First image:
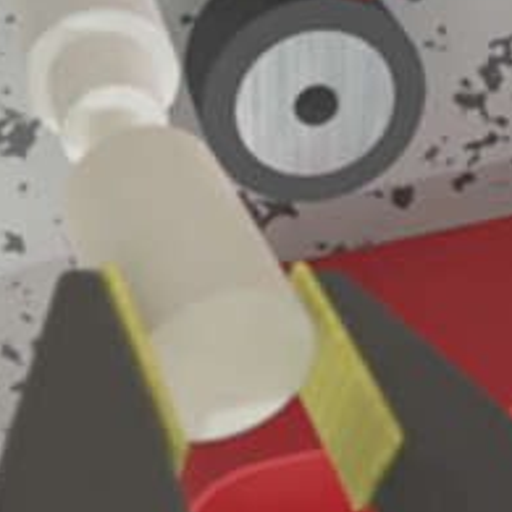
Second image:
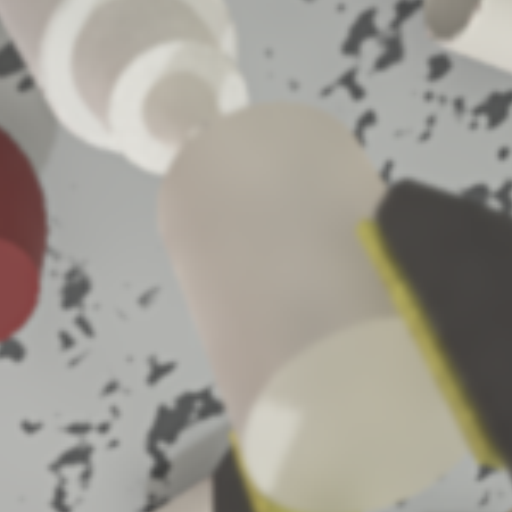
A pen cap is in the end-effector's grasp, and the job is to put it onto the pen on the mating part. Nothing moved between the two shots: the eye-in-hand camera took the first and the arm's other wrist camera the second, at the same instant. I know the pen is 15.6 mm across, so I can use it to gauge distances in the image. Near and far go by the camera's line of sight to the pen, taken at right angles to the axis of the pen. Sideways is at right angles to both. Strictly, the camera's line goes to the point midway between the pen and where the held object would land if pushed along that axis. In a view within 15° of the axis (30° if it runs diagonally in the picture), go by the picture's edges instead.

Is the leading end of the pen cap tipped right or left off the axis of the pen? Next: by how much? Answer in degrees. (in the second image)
1° right
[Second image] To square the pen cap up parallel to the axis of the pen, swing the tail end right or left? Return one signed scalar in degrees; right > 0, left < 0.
1
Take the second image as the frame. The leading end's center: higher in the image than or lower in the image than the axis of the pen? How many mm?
1 mm lower
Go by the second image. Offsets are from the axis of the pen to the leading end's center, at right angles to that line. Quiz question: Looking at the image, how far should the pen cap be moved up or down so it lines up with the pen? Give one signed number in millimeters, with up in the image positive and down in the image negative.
+1 mm
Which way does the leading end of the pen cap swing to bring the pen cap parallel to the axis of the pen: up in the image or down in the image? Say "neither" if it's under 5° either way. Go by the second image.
down
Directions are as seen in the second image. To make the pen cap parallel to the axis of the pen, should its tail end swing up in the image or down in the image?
up
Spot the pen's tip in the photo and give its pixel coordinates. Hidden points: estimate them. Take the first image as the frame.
(125, 173)
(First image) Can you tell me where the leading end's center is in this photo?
(139, 195)
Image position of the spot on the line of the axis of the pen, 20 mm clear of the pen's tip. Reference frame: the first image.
(148, 276)
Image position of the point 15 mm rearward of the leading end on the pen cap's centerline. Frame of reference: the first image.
(179, 277)
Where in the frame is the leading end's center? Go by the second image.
(263, 195)
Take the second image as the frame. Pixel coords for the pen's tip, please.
(207, 146)
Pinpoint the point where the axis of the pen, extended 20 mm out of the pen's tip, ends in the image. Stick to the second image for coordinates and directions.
(280, 246)
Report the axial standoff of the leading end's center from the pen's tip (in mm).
9
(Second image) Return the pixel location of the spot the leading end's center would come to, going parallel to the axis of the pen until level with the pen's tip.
(232, 155)
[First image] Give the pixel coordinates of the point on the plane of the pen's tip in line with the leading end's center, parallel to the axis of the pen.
(129, 154)
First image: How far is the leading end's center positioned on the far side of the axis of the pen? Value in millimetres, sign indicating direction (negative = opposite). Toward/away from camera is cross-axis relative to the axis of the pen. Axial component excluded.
-2
